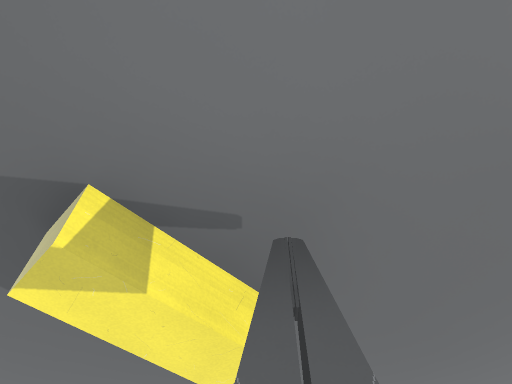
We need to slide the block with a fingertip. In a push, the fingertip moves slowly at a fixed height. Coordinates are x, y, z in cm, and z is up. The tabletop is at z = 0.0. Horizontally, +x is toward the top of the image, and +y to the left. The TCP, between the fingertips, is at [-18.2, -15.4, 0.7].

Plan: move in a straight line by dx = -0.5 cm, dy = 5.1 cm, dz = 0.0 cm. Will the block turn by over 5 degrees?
Yes

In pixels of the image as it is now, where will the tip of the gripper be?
[113, 256]

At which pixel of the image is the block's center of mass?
[158, 296]

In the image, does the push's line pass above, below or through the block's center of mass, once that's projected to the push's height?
Above it
